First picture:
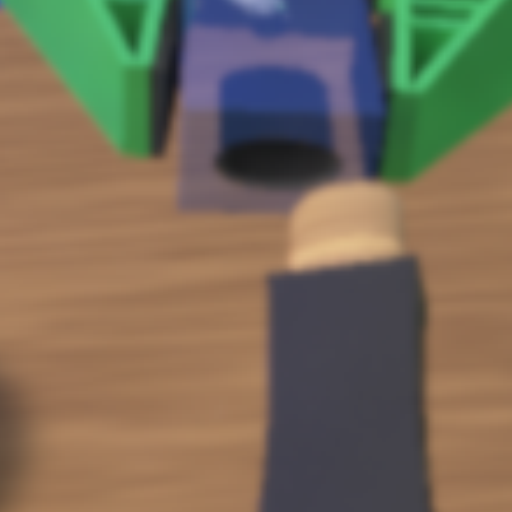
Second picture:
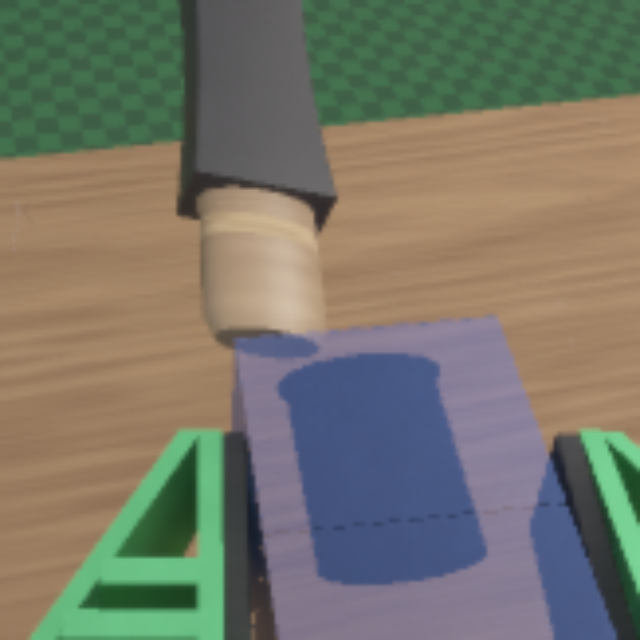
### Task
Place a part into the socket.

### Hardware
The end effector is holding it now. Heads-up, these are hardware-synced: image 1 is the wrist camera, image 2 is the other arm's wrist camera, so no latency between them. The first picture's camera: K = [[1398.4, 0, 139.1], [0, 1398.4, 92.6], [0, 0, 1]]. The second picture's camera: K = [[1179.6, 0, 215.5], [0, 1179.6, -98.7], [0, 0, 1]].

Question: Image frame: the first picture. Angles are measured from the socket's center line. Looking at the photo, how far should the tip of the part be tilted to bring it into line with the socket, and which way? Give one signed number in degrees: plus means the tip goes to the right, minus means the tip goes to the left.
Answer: -4°

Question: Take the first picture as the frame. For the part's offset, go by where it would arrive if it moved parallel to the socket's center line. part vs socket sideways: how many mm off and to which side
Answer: 7.7 mm, right

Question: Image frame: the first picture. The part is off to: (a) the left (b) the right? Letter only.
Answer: b

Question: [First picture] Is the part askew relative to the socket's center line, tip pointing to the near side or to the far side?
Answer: far side

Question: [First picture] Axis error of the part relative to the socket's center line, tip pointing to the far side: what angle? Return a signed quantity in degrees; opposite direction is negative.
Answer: 3

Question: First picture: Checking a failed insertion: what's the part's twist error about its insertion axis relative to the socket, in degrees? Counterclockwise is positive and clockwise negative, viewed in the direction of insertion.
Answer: 16°

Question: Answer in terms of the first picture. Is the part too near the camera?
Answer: No

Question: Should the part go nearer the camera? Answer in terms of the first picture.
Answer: Yes
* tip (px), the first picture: [346, 198]
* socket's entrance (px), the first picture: [278, 164]
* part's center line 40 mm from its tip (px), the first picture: [347, 449]
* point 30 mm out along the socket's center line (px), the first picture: [289, 339]
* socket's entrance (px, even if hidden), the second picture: [359, 381]
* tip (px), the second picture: [267, 343]
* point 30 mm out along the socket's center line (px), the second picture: [303, 150]
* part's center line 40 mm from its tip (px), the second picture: [245, 60]
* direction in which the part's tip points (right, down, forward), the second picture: [0.03, 0.58, -0.82]
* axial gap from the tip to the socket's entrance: 5.4 mm
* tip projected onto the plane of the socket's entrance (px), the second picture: [275, 392]
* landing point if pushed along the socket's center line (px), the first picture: [342, 170]

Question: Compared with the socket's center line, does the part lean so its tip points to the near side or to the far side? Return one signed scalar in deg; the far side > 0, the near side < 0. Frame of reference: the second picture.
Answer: 1

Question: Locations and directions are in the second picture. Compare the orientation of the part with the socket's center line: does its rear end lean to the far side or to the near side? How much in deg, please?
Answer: near side, 1 deg
